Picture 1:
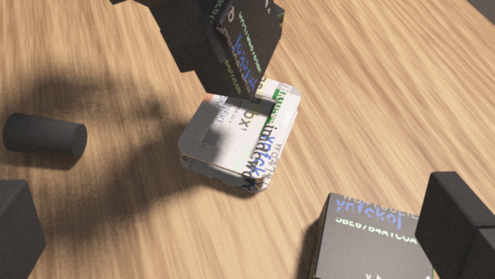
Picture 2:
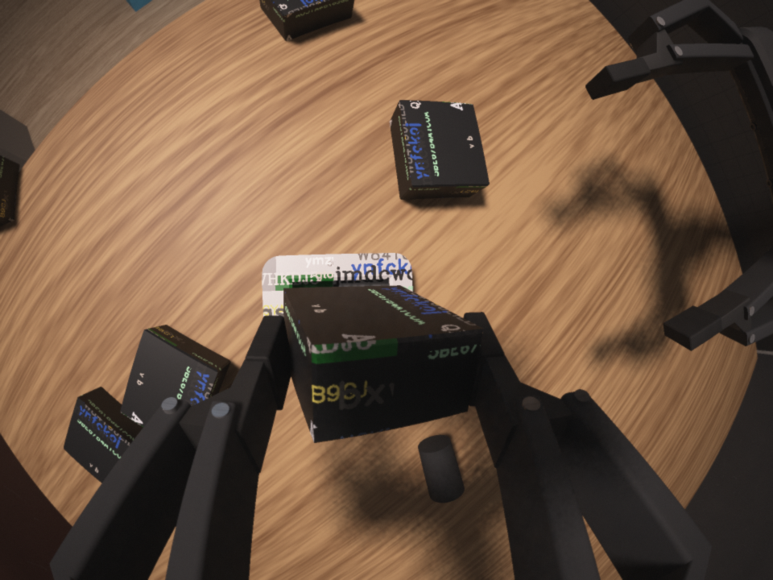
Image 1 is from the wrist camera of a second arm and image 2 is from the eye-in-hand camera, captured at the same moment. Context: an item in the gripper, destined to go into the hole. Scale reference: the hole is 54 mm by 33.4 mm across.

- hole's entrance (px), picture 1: (241,119)
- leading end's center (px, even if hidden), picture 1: (245,64)
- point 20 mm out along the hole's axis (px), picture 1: (243,98)
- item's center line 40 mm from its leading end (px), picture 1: (224,11)
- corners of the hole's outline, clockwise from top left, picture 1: (233,85), (278,99), (251,157), (201,140)
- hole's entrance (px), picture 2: (342,310)
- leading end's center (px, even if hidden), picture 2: (342,319)
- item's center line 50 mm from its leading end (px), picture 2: (393,375)
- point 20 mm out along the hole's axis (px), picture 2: (345,313)
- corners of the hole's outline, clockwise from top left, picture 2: (292,281), (389,278), (391,338), (294,343)
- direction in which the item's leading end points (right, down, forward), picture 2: [-0.40, -0.23, 0.89]
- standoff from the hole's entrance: 45.1 mm
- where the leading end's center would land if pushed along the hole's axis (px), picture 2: (337,312)
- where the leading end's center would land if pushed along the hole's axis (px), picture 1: (241,115)
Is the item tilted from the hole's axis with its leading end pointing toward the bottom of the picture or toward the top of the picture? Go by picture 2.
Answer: up
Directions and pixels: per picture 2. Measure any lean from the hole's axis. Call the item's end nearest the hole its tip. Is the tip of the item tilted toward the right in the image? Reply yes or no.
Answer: no
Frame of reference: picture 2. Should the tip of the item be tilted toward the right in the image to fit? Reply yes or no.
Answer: yes
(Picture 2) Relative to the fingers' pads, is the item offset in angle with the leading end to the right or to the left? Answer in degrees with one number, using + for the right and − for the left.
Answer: -21
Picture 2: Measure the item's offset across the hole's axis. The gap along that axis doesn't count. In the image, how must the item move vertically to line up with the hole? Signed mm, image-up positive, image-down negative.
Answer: +1.2 mm
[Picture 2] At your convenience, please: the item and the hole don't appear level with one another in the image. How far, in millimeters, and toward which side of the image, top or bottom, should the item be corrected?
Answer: Toward the top, 1.2 mm
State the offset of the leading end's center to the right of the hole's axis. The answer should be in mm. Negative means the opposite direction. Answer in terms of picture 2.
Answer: -2.8
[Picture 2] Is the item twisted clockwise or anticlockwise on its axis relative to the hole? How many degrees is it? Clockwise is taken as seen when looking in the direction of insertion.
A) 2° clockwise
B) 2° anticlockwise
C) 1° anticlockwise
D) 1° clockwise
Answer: A
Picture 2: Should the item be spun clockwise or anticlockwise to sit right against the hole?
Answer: anticlockwise
